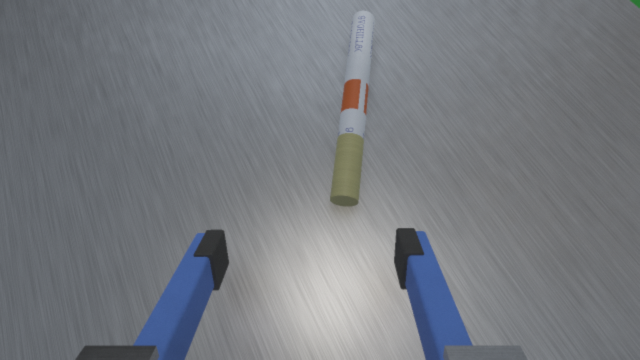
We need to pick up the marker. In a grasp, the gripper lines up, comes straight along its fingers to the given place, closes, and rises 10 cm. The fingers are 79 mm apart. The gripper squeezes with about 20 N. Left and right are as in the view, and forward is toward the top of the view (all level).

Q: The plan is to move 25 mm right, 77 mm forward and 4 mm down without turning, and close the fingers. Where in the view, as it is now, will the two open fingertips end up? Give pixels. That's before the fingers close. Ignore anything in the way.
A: (286, 115) and (427, 113)

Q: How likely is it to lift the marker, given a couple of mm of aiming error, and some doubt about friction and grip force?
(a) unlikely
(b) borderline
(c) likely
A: a

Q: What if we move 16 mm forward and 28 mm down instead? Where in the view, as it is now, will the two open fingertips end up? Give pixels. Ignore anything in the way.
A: (242, 232) and (385, 231)

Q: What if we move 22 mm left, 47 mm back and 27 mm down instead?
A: (185, 357) and (348, 357)

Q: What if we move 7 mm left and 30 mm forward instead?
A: (218, 189) and (375, 187)

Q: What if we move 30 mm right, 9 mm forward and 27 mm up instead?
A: (284, 208) and (475, 206)

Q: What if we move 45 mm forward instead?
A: (236, 162) and (387, 160)
